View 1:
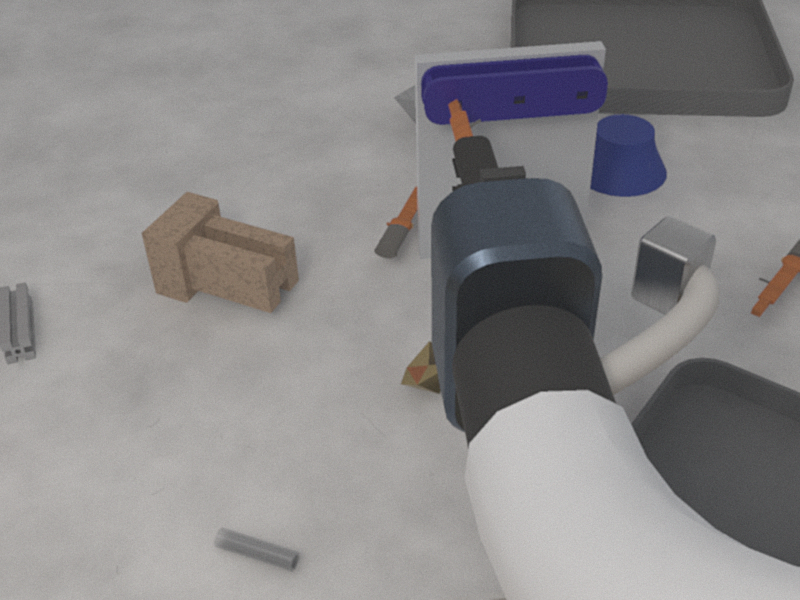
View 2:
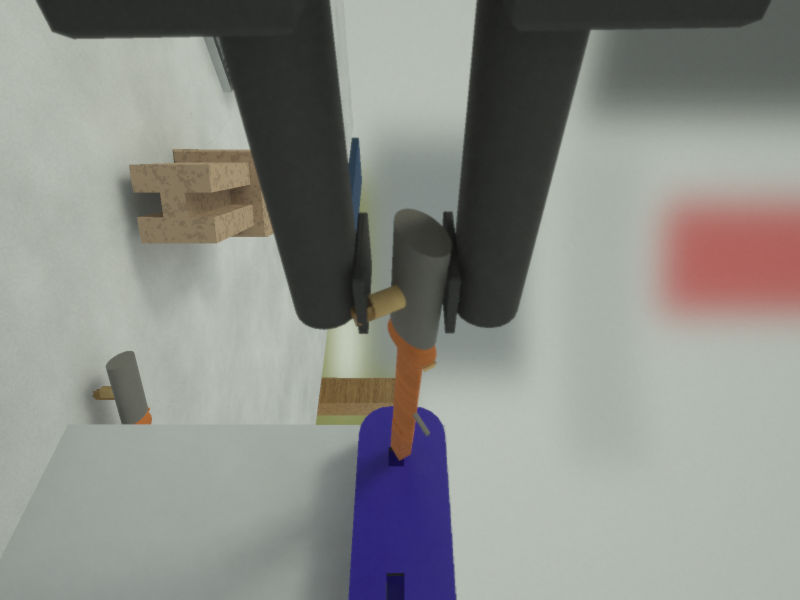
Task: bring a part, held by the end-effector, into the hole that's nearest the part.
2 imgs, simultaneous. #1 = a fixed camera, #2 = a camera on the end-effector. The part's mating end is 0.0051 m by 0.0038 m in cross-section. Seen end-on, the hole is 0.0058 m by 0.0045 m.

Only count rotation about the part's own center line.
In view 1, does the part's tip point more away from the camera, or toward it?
away
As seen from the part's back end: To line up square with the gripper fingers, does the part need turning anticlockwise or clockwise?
clockwise
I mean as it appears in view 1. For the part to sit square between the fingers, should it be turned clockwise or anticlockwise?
clockwise
